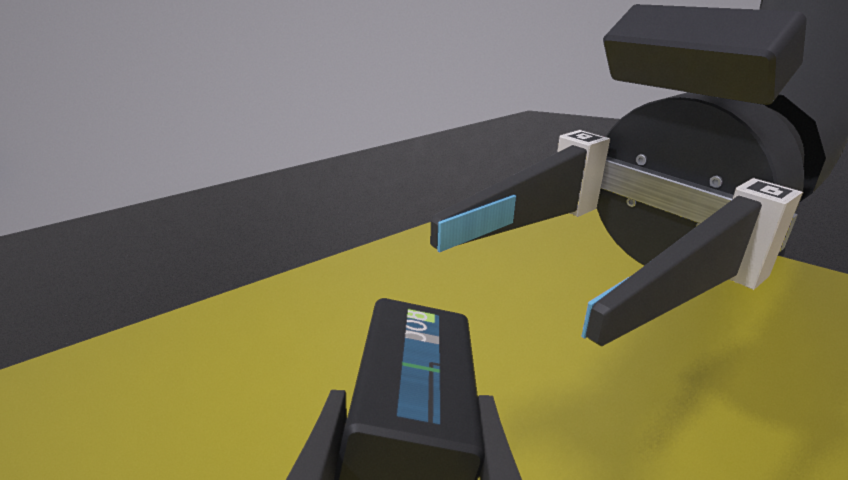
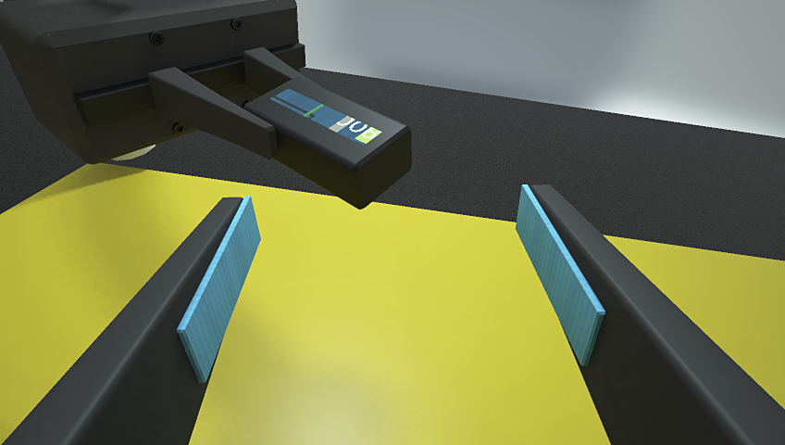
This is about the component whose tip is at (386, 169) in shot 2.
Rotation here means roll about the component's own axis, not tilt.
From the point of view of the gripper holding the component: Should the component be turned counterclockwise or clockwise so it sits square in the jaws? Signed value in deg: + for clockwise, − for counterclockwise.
-11

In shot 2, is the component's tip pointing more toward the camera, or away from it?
toward
